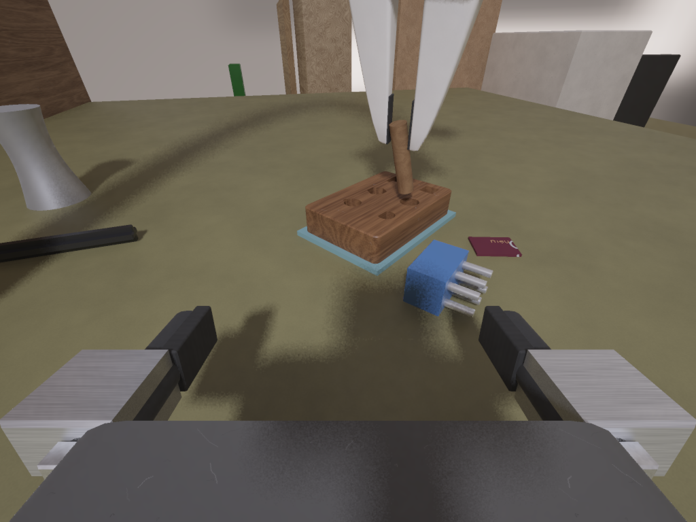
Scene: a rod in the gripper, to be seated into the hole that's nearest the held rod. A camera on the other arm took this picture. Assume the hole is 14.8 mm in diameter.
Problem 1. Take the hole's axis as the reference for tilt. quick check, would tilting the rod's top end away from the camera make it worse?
no
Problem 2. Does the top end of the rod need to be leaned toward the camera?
No
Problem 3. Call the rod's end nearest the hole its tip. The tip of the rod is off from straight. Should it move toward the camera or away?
toward
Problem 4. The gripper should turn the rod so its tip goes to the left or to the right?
So the tip goes to the left.
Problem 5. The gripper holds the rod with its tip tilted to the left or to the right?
The tip is tilted to the right.
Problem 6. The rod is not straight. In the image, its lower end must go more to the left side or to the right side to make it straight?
left
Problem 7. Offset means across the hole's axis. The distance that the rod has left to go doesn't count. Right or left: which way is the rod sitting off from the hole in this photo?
left
